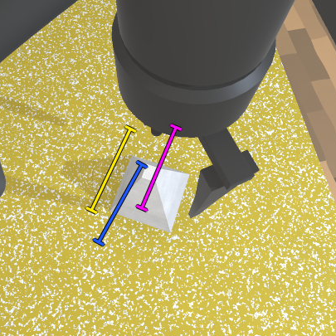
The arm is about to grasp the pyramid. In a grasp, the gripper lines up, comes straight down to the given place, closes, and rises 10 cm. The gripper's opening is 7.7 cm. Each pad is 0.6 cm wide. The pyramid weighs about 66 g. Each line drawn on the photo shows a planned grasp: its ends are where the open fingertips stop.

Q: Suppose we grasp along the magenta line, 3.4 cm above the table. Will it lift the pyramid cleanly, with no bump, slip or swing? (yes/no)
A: yes
